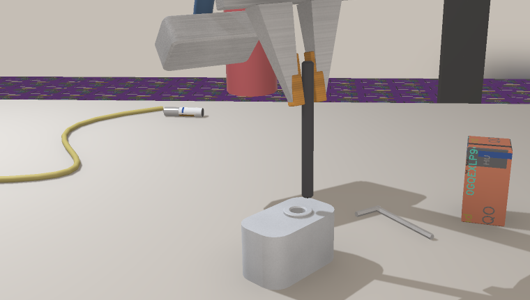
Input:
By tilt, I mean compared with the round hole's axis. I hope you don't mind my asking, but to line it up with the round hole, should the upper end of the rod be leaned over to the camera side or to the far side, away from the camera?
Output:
Camera side

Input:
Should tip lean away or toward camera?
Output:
away

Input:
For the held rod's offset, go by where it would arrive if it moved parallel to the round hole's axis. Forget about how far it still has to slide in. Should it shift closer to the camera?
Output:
Yes

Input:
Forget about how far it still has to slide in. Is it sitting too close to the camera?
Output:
No

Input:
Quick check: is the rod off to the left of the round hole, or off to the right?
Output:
It's off to the right.
